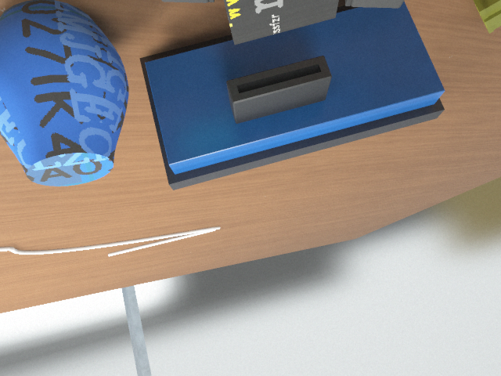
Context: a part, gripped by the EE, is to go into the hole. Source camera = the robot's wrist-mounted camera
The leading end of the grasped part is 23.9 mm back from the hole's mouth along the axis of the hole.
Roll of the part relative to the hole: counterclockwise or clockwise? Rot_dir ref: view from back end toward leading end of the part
Clockwise
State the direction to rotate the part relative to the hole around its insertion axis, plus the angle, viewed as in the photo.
counterclockwise, 2°
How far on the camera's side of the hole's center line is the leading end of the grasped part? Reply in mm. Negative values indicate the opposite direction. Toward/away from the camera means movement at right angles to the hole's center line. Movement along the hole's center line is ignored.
0.9
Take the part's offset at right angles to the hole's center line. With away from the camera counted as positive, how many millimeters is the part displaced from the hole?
-0.9 mm
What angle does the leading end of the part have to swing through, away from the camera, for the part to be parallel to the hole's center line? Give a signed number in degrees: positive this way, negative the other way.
-6
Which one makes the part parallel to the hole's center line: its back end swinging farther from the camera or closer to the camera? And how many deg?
Farther, 6°
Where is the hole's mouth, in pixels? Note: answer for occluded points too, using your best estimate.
[279, 78]
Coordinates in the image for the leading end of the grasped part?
[283, 27]
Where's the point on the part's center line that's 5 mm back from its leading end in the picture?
[283, 15]
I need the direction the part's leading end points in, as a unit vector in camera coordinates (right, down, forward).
[0.09, 0.18, 0.98]
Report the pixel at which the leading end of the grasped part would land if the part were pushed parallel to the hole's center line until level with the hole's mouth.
[280, 81]
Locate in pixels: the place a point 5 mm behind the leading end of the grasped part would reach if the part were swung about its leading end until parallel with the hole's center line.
[284, 13]
